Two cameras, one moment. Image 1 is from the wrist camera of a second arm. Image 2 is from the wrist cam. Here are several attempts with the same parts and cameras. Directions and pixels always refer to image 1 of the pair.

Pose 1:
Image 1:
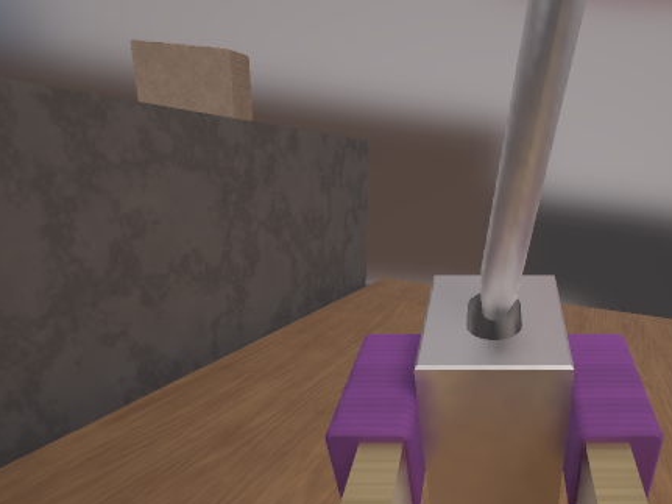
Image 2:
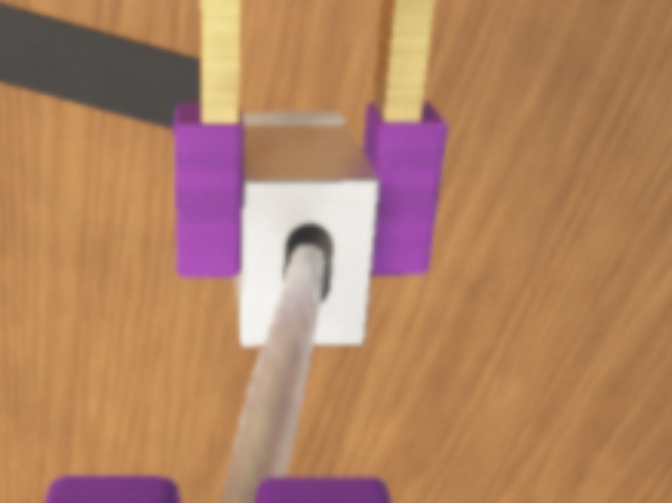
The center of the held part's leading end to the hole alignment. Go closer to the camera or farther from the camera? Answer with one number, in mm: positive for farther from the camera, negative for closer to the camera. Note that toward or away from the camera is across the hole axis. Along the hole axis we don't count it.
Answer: -0.8
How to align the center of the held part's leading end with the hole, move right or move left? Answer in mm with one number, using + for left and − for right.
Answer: -0.1
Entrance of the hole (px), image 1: (494, 314)

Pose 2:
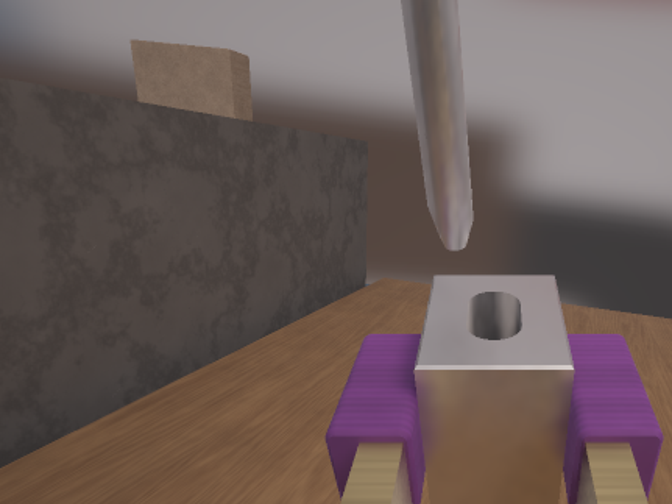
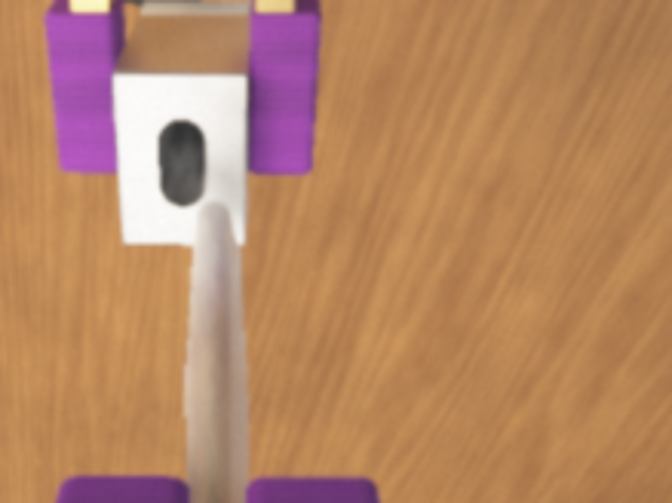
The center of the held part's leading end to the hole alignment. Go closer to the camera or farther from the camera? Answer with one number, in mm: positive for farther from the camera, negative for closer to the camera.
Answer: -6.5
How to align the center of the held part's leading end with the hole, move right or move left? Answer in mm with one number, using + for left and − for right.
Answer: -5.3
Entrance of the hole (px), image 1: (494, 314)

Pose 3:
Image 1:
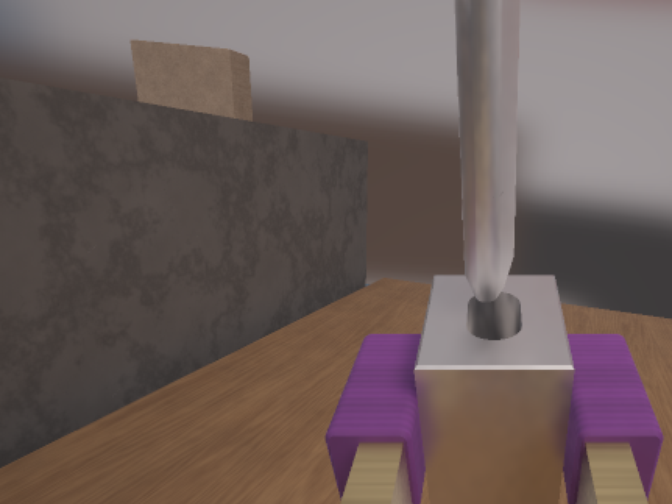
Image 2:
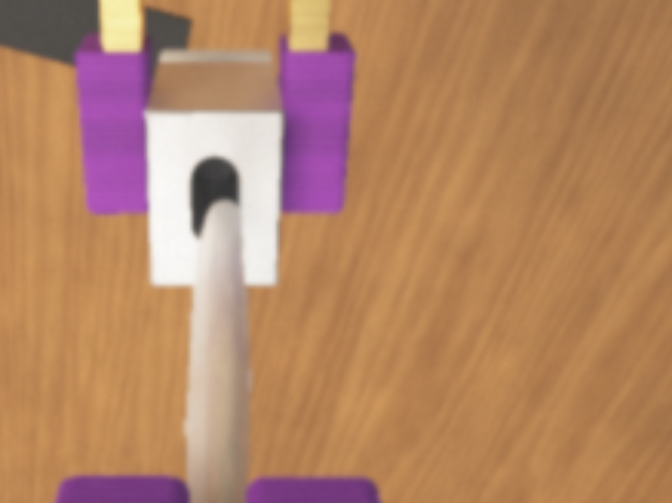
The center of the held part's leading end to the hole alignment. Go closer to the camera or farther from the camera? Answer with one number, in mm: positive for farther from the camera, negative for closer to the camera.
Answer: -3.0
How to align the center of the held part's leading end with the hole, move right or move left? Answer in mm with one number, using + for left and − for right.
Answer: -0.5
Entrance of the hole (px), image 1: (494, 314)

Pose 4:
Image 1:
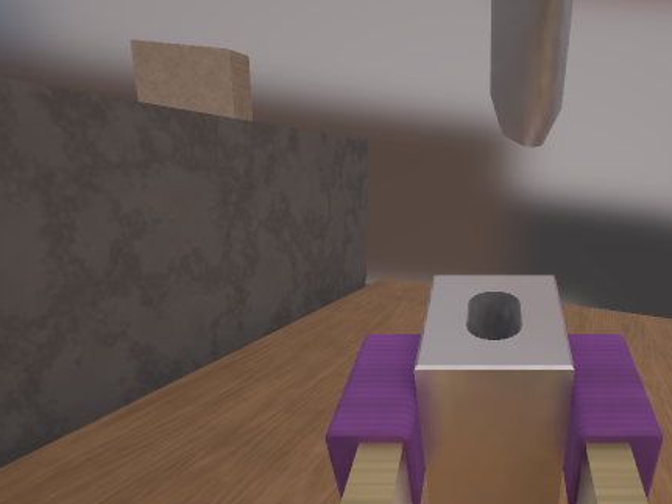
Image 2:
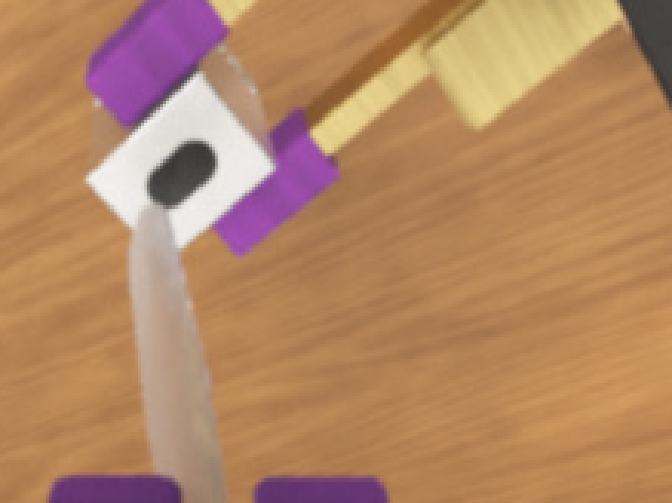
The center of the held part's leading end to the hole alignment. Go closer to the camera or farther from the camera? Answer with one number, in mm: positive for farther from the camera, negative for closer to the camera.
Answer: -4.4
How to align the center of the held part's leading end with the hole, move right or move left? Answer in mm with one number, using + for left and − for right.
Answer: +3.1
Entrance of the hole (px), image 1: (494, 314)

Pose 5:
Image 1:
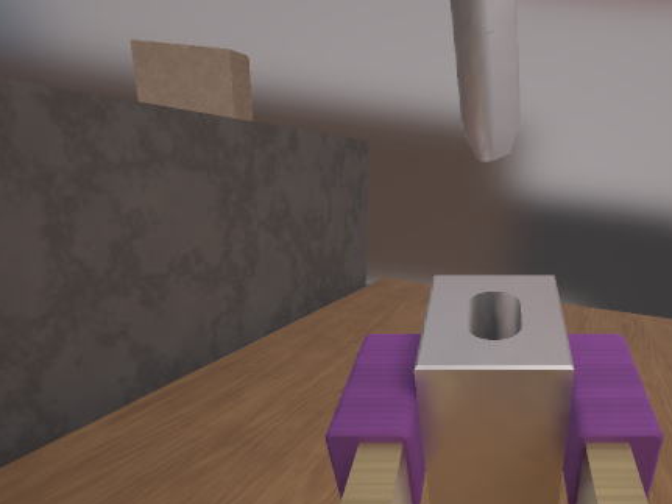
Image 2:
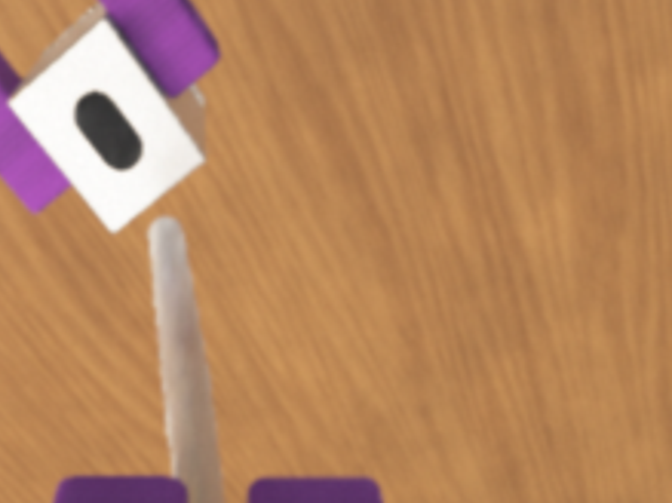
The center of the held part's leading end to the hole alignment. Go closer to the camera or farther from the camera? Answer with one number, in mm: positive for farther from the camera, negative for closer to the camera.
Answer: -14.6
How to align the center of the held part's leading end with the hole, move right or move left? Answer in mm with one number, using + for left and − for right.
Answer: 0.0
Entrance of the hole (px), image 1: (494, 314)

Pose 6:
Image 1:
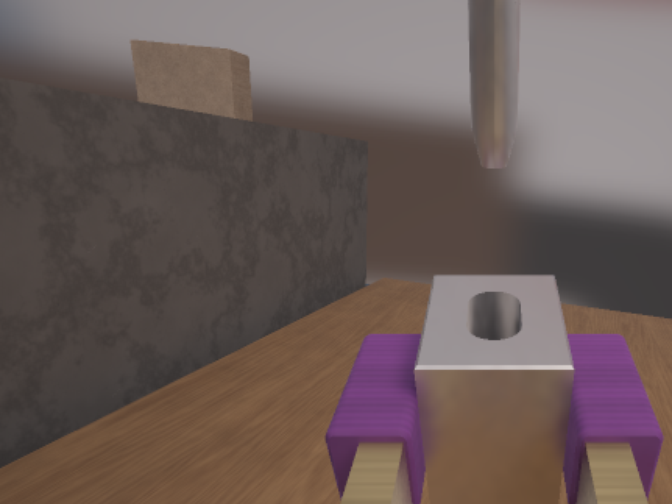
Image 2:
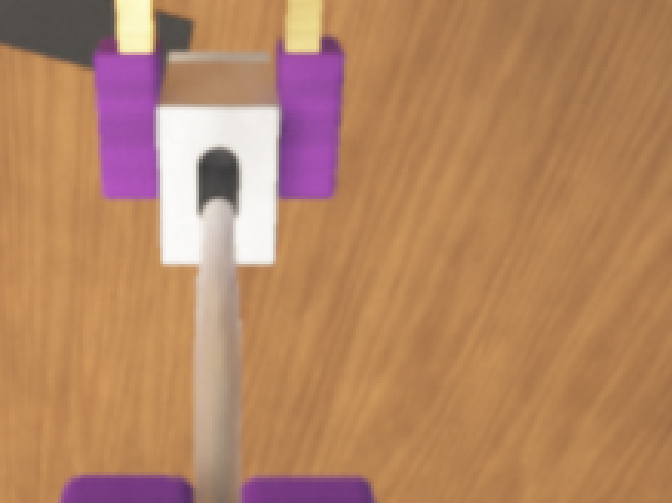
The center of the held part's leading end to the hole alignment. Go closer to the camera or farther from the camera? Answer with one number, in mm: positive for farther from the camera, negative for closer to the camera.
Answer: 0.0
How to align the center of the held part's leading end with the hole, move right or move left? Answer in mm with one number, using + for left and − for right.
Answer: 0.0
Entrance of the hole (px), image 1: (494, 314)
